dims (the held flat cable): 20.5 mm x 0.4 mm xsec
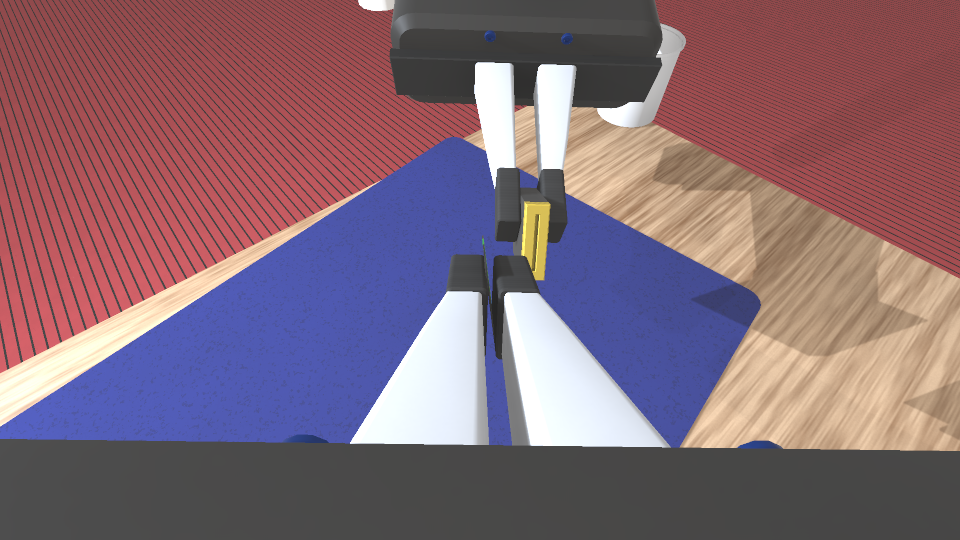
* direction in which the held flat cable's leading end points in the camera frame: [-0.01, -0.32, 0.95]
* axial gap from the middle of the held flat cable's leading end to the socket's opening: 27.5 mm
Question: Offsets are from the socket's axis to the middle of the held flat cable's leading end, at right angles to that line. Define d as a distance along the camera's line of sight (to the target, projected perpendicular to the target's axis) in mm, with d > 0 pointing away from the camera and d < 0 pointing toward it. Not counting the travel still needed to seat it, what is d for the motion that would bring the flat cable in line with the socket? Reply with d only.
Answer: 5.7
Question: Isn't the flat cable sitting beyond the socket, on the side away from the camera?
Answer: No
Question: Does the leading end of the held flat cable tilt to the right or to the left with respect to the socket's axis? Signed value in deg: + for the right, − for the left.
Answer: 0
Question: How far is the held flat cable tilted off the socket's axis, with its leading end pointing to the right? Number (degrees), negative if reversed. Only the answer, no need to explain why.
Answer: 0
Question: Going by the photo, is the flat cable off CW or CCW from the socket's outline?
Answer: It's off 9° CCW.
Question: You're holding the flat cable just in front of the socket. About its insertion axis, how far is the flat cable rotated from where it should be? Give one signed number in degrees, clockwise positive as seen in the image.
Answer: -9°
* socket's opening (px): [535, 243]
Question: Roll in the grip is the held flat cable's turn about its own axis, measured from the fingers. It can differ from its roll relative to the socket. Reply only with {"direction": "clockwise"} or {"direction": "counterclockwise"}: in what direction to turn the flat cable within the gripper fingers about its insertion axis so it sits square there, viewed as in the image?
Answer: {"direction": "clockwise"}
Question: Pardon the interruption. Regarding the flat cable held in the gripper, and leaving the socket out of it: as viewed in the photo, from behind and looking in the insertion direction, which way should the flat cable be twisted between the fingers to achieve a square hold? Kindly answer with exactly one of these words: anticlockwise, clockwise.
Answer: clockwise
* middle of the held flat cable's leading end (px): [486, 267]
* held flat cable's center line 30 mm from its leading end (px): [490, 307]
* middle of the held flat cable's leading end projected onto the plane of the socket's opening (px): [484, 243]
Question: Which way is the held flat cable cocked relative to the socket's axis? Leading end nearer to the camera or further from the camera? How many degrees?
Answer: further, 1°
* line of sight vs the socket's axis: 18°
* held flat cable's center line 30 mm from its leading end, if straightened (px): [490, 308]
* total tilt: 1°
